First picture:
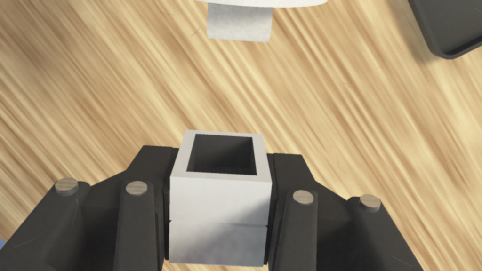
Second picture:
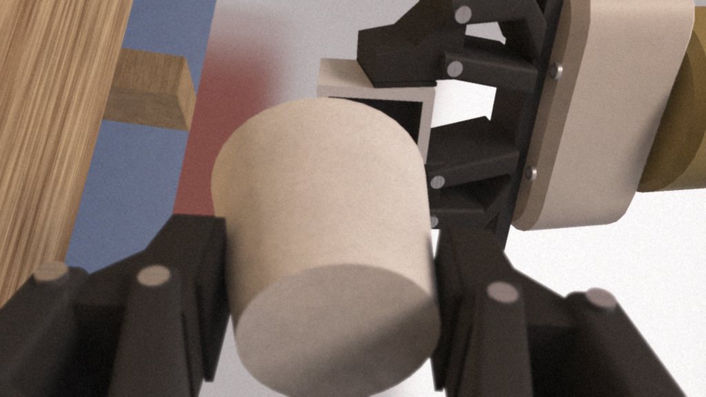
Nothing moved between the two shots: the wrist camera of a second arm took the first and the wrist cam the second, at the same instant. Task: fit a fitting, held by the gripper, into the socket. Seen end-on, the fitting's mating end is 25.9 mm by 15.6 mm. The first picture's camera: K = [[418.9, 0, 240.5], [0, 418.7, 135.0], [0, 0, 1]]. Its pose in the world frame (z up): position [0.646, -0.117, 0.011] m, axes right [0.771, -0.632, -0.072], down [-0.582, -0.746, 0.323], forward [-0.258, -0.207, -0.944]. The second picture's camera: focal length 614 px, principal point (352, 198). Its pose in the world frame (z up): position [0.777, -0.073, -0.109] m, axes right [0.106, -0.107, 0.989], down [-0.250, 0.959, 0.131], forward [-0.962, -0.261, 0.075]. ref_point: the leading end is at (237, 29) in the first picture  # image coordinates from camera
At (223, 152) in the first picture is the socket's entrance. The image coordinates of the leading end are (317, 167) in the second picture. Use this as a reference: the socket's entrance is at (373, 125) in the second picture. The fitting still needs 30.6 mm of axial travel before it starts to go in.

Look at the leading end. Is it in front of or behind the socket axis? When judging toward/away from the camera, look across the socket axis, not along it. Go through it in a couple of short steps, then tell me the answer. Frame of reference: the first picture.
The first picture: leading end at (237, 29), socket at (223, 152)
The second picture: leading end at (317, 167), socket at (373, 125)
Let g be the gap along the axis, d the offset away from the first picture's camera, and s the offset to the right in the first picture
s ≈ 1.9 mm
In the first picture it looks 33.9 mm out along the axis: 0.93 g + 0.37 d = 33.9
In the second picture it looks -14.4 mm across the axis (right is positive): -0.99 d + 0.14 s = -14.4
Solving: g = 30.6 mm, d = 14.8 mm
=> behind
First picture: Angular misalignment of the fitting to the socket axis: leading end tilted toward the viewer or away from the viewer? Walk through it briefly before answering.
If it were straight, the fitting would be seen about 85° from end-on
It's seen about 78° from end-on
Its rear end leans 85 - 78 = 7° toward the viewer, so its leading end points away from the viewer
=> away
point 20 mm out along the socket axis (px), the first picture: (227, 78)
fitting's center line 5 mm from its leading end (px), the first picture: (239, 11)
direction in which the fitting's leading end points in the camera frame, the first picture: [-0.07, 0.90, 0.44]
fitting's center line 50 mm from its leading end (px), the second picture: (335, 303)
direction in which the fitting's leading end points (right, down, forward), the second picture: [-0.11, -0.53, 0.84]
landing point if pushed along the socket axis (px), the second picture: (322, 116)
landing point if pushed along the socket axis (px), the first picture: (231, 134)
